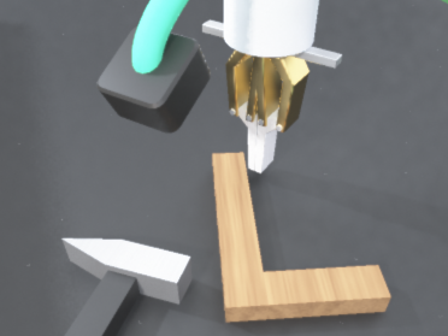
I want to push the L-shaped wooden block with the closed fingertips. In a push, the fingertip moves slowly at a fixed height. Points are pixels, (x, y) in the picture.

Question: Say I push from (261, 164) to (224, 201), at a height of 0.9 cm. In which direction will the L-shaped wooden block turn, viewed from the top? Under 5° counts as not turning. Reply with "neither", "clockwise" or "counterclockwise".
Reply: counterclockwise
